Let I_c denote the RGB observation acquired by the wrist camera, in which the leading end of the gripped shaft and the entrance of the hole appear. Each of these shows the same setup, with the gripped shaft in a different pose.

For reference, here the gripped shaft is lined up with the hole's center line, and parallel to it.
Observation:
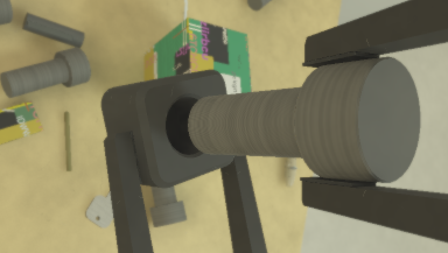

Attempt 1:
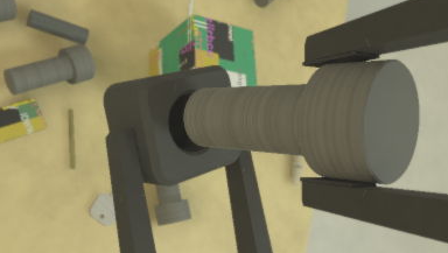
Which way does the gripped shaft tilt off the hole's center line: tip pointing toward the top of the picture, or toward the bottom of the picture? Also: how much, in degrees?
Up, 3 degrees

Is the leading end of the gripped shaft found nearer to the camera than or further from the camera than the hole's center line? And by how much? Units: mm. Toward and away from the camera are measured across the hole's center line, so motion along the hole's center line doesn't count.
Nearer, 0.9 mm

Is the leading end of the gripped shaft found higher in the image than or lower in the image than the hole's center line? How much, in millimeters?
Higher, 1.8 mm

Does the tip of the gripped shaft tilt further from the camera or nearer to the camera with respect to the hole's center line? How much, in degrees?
Nearer, 4 degrees
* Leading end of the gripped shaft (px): (205, 117)

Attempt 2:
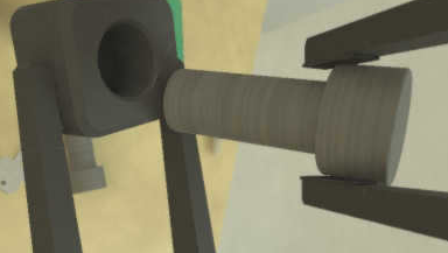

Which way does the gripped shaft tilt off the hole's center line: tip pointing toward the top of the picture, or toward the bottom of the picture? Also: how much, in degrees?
Up, 5 degrees

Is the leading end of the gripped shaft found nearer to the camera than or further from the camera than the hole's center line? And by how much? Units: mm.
Further, 20.9 mm

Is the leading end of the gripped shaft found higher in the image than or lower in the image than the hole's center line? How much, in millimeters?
Lower, 12.8 mm

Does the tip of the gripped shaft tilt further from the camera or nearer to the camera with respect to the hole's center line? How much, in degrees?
Nearer, 10 degrees
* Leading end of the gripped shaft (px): (181, 100)

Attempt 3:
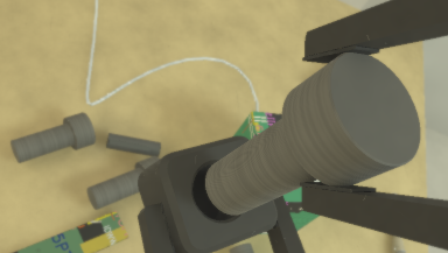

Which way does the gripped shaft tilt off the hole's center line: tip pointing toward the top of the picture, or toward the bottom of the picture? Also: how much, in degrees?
Down, 5 degrees

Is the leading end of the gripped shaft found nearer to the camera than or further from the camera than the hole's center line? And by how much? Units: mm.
Nearer, 0.2 mm

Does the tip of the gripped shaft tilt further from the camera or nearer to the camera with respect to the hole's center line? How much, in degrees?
Nearer, 6 degrees
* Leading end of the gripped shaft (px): (230, 187)

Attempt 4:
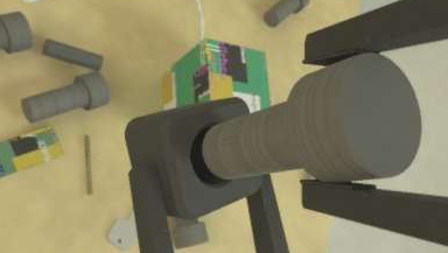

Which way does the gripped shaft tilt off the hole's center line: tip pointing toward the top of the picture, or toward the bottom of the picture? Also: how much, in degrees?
Down, 7 degrees

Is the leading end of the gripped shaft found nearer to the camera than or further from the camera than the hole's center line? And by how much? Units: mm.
Further, 1.8 mm

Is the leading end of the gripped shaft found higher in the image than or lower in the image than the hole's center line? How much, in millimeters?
Higher, 1.6 mm

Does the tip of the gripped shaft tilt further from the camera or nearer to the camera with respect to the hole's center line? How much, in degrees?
Further, 7 degrees
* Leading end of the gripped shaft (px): (226, 151)

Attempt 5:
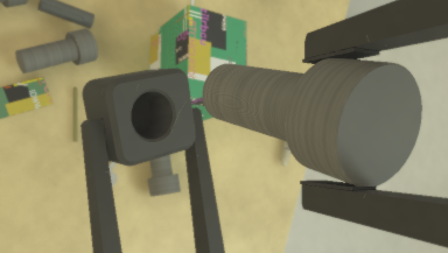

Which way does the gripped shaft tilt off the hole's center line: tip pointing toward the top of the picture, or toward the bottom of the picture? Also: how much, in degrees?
Up, 7 degrees

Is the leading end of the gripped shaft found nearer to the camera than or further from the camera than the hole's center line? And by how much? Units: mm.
Nearer, 0.2 mm

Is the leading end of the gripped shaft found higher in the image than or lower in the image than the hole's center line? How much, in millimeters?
Higher, 11.3 mm

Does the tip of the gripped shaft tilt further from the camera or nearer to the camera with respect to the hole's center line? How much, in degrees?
Further, 5 degrees
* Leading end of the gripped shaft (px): (226, 92)

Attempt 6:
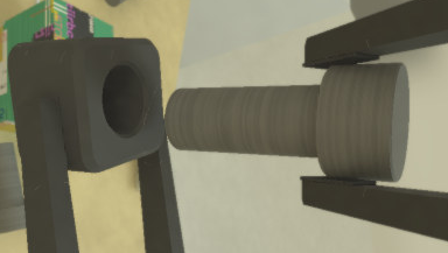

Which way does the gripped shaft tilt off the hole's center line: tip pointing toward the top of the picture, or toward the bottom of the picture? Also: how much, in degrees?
0 degrees

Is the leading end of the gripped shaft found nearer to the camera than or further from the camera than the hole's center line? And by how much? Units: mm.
Further, 16.5 mm

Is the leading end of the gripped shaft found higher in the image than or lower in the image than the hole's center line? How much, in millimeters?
Lower, 6.4 mm

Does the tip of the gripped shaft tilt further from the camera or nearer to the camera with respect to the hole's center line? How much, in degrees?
Further, 4 degrees
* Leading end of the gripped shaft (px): (182, 119)

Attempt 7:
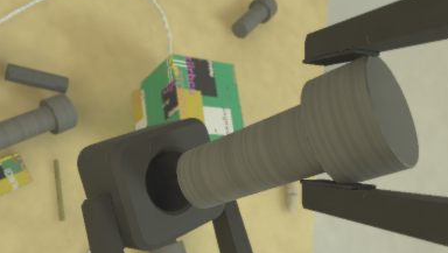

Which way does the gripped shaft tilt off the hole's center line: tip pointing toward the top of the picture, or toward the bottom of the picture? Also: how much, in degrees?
Down, 14 degrees

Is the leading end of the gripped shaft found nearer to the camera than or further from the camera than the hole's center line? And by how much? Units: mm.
Further, 4.2 mm

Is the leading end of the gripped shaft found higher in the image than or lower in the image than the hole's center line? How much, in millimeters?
Higher, 0.2 mm

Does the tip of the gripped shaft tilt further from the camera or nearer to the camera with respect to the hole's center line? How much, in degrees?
Nearer, 11 degrees
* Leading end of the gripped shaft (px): (198, 179)
